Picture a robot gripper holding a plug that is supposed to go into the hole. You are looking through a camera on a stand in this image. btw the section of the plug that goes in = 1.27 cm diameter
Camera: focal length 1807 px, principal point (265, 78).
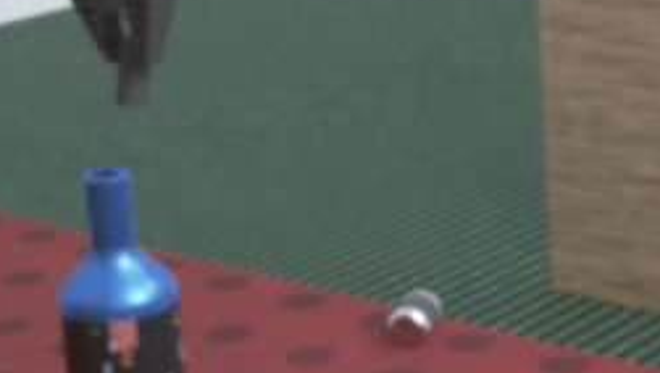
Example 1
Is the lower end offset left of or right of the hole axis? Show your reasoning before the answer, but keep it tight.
Lower end at (130, 106), hole at (105, 174)
Gap along the axis ≈ 23.2 mm
Pushed straight in, it lands at (136, 163)
Its miss has a component of 32.1 px right
Scale that way ≈ 2.59 px/mm
Offset = 32.1 / 2.59 = 12.4 mm
Answer: right

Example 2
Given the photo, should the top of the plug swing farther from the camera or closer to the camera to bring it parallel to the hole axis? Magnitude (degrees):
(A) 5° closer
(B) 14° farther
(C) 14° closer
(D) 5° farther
C

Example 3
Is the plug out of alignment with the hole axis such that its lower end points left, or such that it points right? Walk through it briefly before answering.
Lower end at (130, 106)
20 mm back along its center line: (135, 55)
If it were straight, that would be at (125, 56)
The difference has a component of 9.6 px right
At about 2.59 px/mm, that's 9.6 / 2.59 = 3.7 mm
Its top leans asin(3.7 / 20) = 11° that way, so its lower end points left
Answer: left
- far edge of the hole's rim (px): (105, 169)
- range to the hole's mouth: 69.8 cm
